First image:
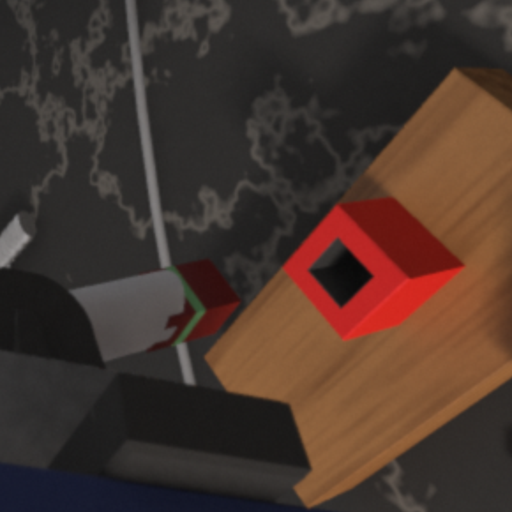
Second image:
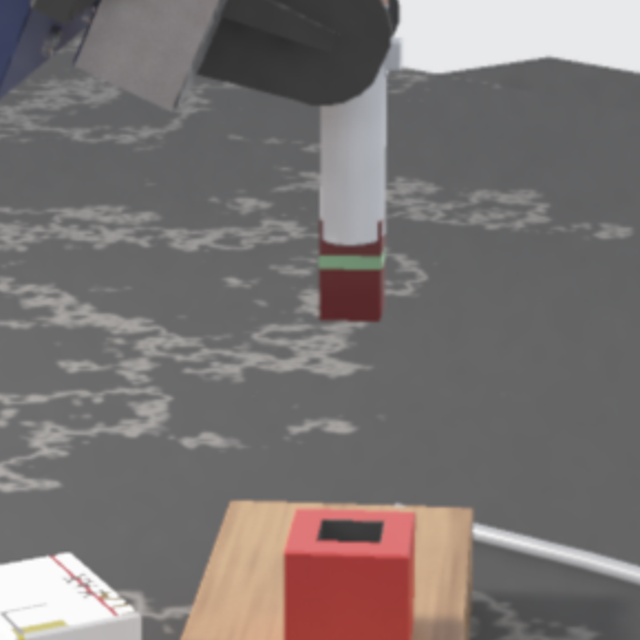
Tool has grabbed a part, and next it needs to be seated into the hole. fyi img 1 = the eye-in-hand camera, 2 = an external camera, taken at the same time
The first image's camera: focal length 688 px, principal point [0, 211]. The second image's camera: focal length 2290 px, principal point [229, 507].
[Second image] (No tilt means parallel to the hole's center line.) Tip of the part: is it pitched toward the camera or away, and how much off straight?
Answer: Toward, 3°
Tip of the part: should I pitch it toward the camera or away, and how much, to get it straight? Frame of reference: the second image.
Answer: Away, 3°
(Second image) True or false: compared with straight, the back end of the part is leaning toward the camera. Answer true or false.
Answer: false
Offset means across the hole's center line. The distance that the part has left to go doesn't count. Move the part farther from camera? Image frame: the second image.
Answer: Yes
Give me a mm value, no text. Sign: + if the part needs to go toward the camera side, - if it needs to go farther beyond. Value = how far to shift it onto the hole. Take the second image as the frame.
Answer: -1.4
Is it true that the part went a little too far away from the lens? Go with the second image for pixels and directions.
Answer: No
